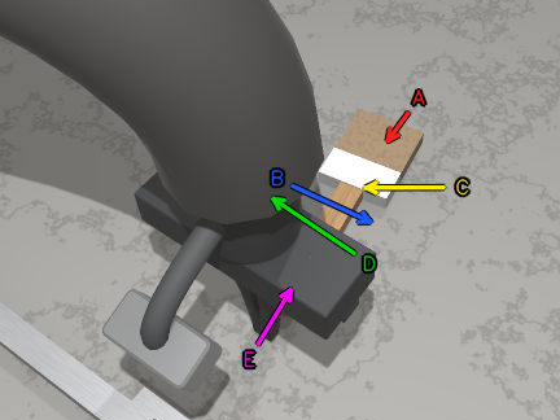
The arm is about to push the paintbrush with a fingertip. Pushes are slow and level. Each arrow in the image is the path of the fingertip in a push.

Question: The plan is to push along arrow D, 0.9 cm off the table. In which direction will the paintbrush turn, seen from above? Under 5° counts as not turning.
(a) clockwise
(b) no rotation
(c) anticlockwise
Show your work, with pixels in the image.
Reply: The push goes from (354, 253) to (273, 198).
In the image, it goes mostly left.
The center of mass is at (353, 188).
The push's line passes below the center of mass.
Pushing left, below the center of mass, turns it clockwise.
Answer: a
